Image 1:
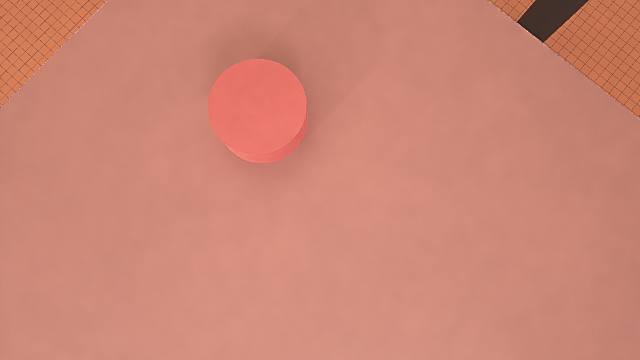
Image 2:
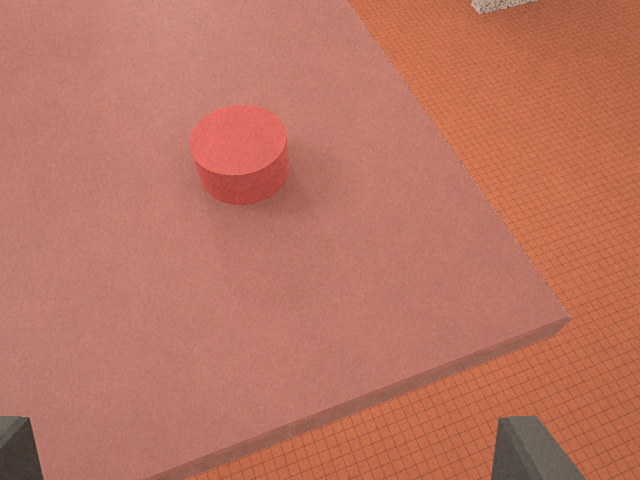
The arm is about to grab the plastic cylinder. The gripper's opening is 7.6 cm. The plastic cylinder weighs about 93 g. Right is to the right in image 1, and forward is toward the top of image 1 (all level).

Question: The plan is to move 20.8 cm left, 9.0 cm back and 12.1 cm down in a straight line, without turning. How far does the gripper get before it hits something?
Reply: All the way
